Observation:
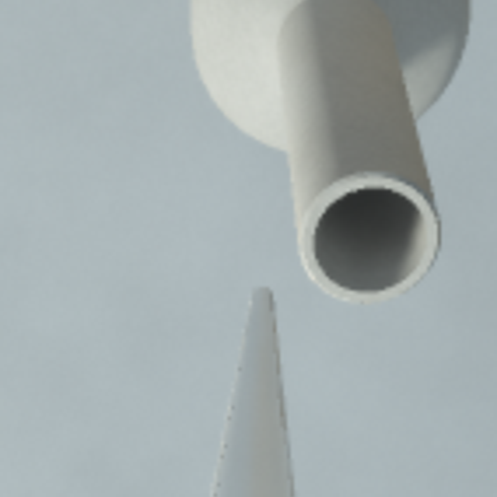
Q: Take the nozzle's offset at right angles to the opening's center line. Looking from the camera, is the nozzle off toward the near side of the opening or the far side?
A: Near side
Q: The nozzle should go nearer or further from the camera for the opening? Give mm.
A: Further, 8.2 mm.
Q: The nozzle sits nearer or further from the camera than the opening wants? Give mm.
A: Nearer, 8.2 mm.
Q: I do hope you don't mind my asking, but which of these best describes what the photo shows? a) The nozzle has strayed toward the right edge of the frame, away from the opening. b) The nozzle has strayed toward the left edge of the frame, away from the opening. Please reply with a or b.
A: b
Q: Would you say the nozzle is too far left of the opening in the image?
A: Yes
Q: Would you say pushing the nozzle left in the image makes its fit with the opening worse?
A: Yes
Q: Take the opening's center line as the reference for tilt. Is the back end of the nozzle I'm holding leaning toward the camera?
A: No.
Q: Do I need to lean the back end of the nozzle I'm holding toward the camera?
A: Yes.
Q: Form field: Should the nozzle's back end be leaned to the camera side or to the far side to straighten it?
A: The back end should be leaned 2° to the camera side.
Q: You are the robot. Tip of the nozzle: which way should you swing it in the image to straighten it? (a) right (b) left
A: b
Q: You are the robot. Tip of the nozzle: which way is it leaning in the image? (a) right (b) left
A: a
